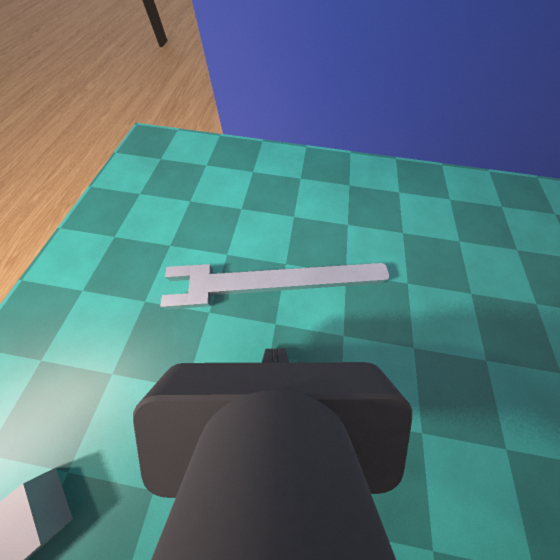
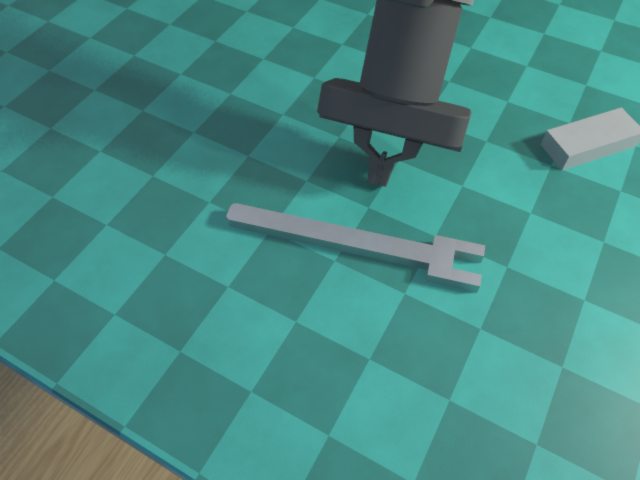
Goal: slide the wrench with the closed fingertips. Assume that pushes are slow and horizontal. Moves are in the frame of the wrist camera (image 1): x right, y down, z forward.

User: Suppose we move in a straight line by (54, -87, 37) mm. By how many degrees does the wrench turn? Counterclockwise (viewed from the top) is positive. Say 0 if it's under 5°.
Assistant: 19

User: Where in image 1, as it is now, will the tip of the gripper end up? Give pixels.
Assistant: (330, 252)

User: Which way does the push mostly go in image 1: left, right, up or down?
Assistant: up
